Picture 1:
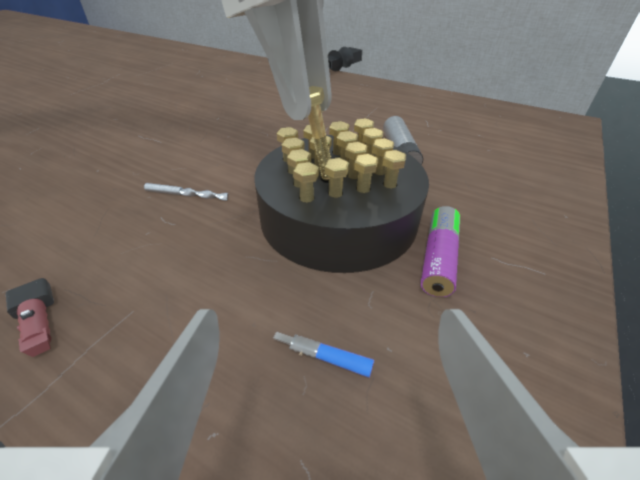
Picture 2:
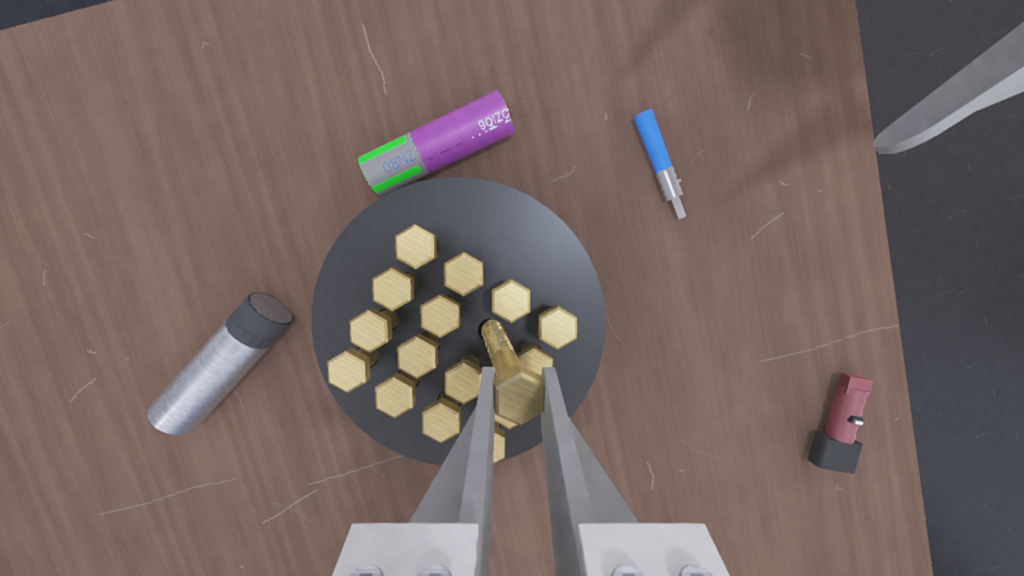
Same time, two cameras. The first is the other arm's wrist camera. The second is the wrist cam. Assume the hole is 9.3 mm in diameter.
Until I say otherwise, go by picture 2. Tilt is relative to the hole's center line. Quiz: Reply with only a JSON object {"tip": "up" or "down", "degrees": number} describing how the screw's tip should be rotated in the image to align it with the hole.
{"tip": "down", "degrees": 7}
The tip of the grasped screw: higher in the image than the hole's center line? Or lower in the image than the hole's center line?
higher
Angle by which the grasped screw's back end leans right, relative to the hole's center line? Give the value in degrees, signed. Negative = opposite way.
10
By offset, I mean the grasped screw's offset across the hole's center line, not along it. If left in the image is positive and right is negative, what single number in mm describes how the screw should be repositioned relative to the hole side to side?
+1 mm
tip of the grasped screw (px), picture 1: (328, 176)
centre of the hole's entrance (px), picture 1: (327, 179)
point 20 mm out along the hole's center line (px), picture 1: (328, 150)
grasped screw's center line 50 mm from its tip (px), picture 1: (311, 98)
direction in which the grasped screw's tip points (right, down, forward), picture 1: [0.19, 0.70, 0.69]
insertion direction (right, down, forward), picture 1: [-0.01, 0.74, 0.67]
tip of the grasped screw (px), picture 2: (491, 329)
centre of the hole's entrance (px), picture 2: (489, 330)
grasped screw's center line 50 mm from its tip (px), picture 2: (518, 393)
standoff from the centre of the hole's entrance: 3 mm
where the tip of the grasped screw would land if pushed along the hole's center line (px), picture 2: (492, 327)
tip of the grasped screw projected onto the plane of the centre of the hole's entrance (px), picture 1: (327, 180)
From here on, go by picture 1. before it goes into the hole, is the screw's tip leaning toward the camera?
no
